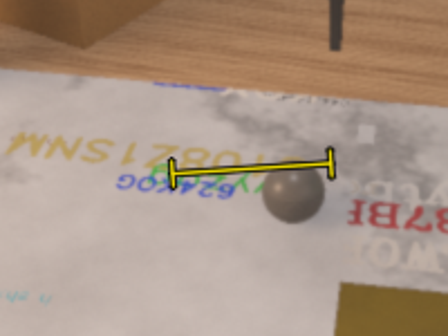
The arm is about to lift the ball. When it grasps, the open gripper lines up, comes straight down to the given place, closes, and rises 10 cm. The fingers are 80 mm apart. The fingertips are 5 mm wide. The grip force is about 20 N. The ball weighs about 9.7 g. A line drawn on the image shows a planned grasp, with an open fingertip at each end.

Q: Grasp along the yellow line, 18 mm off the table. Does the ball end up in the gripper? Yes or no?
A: No
